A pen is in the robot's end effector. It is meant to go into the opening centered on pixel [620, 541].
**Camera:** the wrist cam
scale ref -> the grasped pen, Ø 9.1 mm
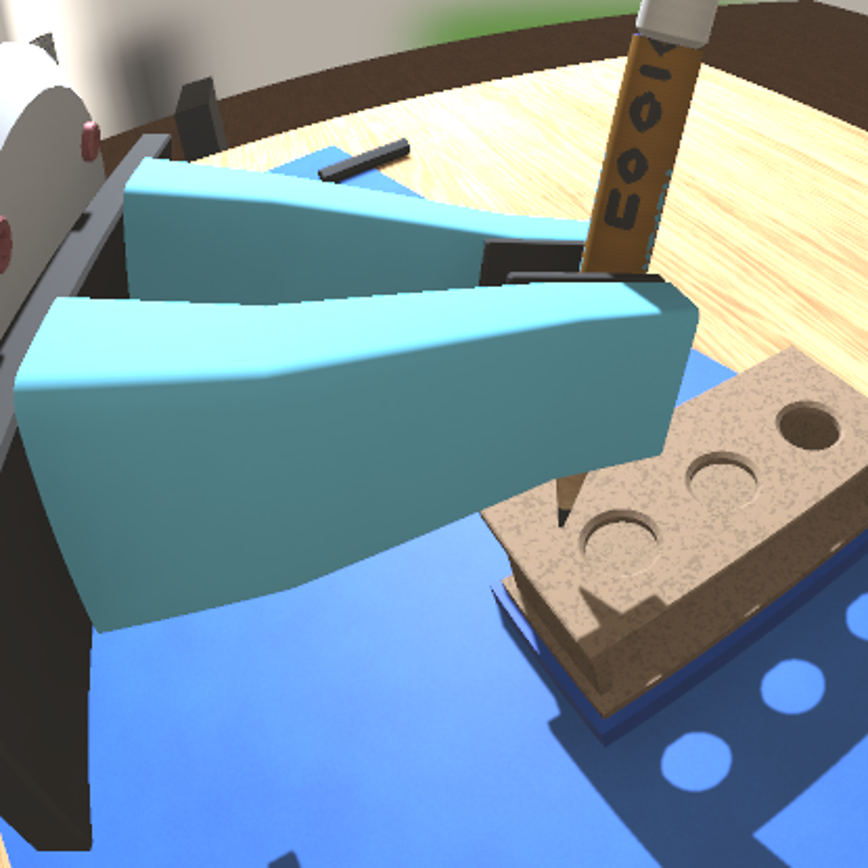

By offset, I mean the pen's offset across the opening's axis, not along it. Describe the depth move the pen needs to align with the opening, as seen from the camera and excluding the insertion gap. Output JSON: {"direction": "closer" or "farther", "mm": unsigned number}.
{"direction": "farther", "mm": 1}

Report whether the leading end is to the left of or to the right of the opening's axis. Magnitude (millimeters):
Left, 10 mm

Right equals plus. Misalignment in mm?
-10 mm

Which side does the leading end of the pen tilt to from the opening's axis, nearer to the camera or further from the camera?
Nearer

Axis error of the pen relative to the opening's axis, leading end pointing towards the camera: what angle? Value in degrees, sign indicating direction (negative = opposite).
+8

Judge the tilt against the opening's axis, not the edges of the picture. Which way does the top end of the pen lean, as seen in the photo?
Right

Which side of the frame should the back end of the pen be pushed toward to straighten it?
Left
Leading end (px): (560, 526)
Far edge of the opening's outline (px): (615, 513)
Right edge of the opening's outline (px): (657, 537)
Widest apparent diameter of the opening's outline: 74 px
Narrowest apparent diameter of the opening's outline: 59 px
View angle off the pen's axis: 47°
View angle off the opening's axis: 36°
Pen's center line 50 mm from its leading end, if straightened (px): (521, 269)
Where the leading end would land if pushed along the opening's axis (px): (566, 554)
